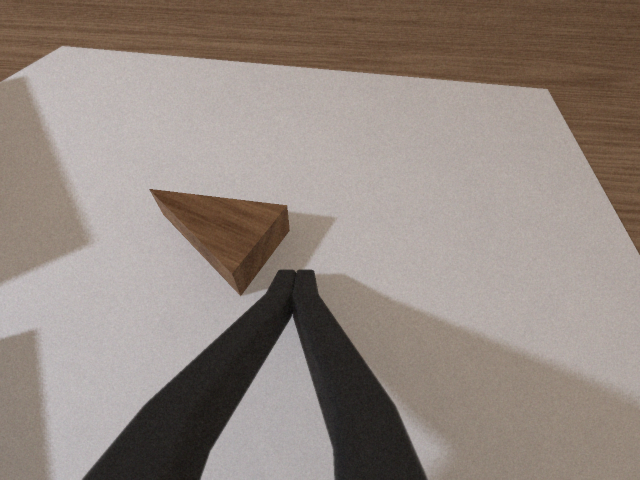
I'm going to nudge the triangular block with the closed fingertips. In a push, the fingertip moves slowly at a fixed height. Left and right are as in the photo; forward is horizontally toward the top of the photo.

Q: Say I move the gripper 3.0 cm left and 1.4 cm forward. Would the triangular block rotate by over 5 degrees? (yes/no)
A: yes
